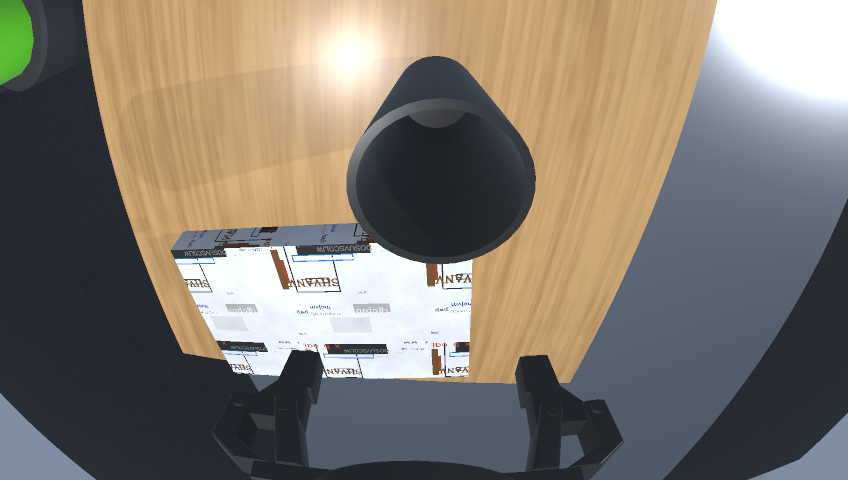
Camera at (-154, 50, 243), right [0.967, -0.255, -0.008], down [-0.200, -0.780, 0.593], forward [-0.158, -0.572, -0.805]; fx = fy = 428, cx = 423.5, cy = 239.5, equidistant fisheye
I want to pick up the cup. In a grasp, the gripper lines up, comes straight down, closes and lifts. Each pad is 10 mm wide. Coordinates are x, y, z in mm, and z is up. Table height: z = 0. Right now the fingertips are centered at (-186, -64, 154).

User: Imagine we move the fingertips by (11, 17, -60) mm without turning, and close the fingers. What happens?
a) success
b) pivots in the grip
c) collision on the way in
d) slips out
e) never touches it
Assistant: d

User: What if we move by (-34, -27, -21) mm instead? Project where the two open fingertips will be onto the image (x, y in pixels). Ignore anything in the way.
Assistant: (287, 368) and (439, 375)

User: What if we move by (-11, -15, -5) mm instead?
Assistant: (314, 375) and (491, 380)
